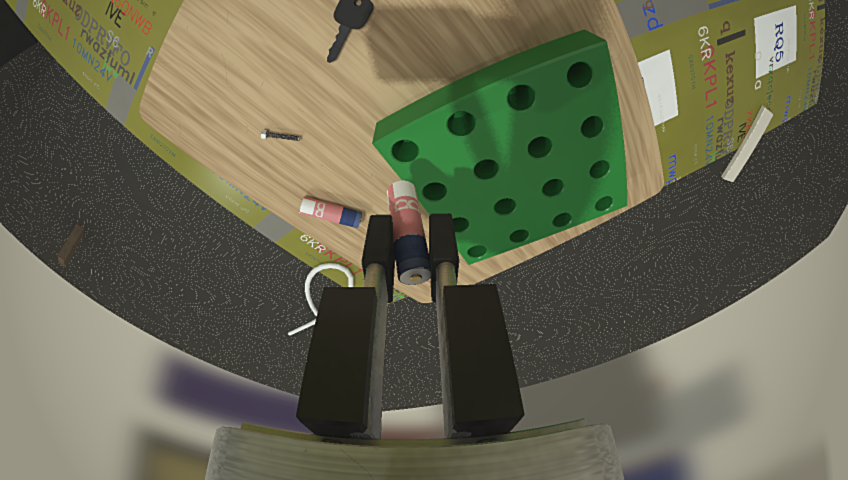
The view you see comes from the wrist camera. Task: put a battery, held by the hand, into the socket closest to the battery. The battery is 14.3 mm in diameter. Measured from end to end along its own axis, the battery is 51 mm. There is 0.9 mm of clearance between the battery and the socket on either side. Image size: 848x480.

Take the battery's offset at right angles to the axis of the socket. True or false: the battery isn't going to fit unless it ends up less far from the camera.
False
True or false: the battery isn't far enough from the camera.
True
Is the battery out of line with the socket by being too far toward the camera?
Yes
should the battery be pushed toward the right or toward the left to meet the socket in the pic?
toward the right
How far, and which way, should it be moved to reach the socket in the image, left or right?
1.3 mm right
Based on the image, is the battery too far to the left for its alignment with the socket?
Yes
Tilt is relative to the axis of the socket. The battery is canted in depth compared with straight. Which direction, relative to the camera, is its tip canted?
Toward the camera
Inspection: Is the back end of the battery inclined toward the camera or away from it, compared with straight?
The back end is inclined 3° away from the camera.
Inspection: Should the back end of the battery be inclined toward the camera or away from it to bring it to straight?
The back end should be inclined 3° toward the camera.
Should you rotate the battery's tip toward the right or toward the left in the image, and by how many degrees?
Toward the right, 8°
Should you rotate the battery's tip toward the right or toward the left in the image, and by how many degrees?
Toward the right, 8°
